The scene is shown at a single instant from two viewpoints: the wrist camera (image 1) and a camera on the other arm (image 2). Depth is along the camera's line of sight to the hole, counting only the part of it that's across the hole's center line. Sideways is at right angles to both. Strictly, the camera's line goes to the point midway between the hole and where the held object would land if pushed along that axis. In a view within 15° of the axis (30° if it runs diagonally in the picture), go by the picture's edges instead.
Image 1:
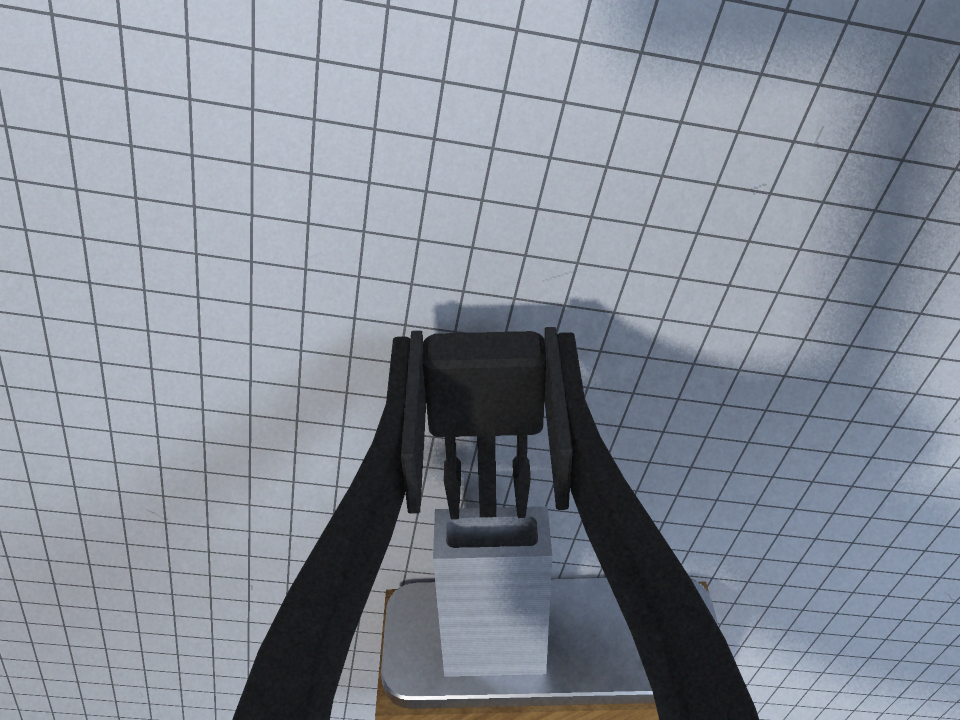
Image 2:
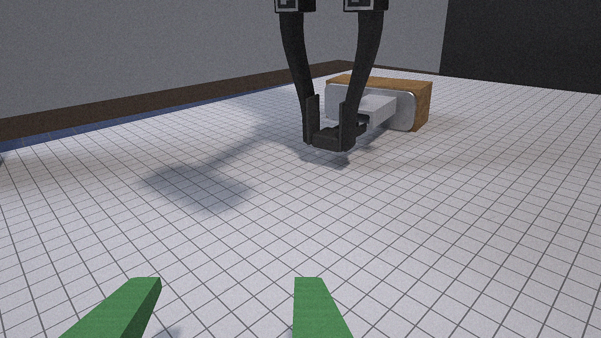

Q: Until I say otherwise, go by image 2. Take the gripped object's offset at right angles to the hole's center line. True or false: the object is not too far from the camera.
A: False

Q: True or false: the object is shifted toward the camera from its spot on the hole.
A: False

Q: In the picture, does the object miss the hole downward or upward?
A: It misses downward in the picture.

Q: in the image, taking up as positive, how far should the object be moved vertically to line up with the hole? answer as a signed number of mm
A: +4.1 mm

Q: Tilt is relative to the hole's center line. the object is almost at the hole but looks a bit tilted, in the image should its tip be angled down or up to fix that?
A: its tip should be angled up.
